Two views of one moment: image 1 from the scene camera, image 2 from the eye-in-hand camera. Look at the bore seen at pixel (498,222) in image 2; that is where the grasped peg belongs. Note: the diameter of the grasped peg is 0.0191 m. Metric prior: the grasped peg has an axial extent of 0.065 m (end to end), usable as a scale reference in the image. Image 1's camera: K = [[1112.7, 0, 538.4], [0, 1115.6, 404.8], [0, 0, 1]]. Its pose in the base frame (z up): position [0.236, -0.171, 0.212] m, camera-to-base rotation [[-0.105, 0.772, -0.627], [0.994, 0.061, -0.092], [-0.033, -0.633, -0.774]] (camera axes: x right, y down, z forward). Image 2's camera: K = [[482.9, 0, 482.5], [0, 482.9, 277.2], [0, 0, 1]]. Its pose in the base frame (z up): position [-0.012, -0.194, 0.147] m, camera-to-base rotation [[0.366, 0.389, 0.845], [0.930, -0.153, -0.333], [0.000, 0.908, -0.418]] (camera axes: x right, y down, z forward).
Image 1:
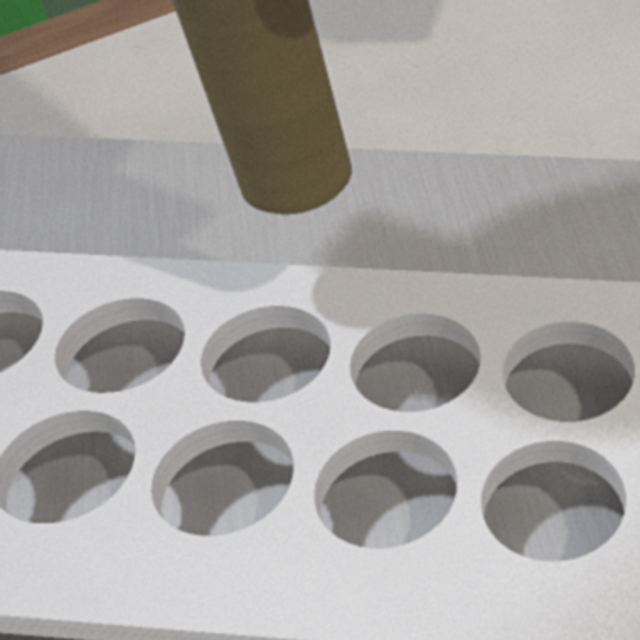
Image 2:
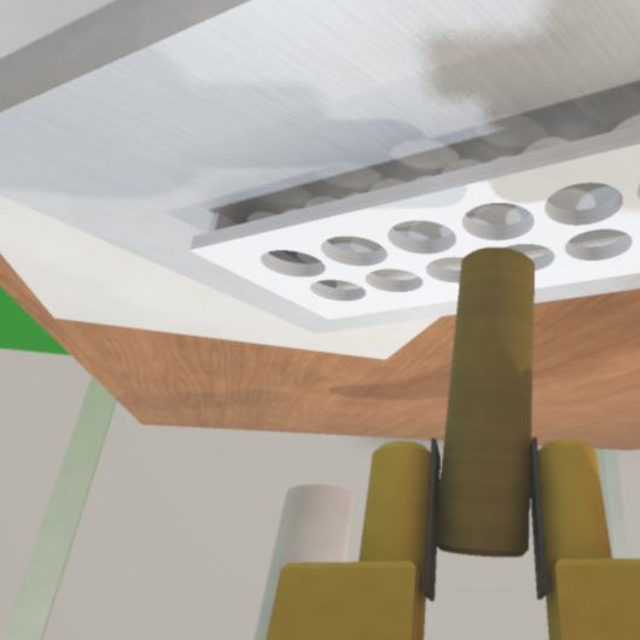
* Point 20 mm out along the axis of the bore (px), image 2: x=499, y=281
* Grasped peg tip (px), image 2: x=498, y=262
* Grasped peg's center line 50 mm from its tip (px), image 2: x=485, y=470
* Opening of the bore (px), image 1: x=265, y=352
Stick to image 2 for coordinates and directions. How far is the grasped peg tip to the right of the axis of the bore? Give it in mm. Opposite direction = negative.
-0.1
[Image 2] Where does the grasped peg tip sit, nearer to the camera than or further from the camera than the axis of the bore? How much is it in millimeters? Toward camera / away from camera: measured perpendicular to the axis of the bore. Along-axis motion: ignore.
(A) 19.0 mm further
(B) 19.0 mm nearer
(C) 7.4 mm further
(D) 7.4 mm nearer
B
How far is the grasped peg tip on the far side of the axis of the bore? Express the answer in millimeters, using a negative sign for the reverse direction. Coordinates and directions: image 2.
-19.0
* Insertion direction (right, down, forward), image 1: [0.03, 0.63, 0.77]
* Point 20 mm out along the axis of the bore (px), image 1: x=238, y=269
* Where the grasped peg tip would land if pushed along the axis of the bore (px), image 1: x=323, y=282
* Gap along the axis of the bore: 23.3 mm
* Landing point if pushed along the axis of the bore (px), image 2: x=497, y=187
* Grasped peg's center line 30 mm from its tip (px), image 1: x=248, y=20
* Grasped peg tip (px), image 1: x=298, y=183
